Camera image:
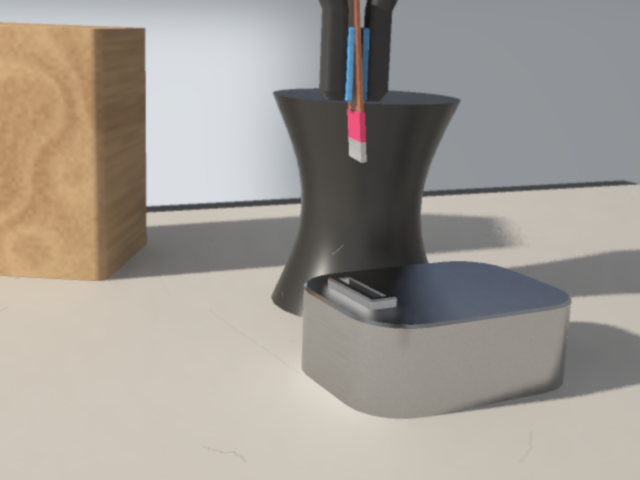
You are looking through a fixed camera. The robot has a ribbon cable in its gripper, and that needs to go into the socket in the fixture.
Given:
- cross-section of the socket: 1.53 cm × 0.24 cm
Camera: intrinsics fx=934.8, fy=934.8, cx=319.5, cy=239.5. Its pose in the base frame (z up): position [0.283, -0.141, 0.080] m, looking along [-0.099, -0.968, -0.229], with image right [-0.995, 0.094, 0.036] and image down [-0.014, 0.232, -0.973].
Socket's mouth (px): [361, 286]
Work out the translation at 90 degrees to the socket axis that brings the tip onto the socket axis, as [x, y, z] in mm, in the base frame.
[-2.9, -5.1, 0.0]
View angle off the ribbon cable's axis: 84°
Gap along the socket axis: 2.9 cm
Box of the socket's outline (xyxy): [339, 277, 384, 296]
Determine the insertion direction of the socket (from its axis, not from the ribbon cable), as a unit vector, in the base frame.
[0.00, 0.00, -1.00]
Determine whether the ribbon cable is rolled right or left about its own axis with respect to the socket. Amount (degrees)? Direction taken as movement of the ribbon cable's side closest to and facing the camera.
20° left
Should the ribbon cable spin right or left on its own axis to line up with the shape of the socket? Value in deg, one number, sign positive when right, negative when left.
20
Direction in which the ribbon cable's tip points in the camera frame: [0.04, 0.98, 0.19]
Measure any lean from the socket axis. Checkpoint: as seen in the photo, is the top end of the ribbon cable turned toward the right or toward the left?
left
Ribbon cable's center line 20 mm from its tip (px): [354, 61]
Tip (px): [357, 158]
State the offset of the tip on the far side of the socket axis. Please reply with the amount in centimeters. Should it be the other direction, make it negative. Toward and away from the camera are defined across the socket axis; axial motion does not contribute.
-0.5
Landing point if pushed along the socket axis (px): [351, 293]
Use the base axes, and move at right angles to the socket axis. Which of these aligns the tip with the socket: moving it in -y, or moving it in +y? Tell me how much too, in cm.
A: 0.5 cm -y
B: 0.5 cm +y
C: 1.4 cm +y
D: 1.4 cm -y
A
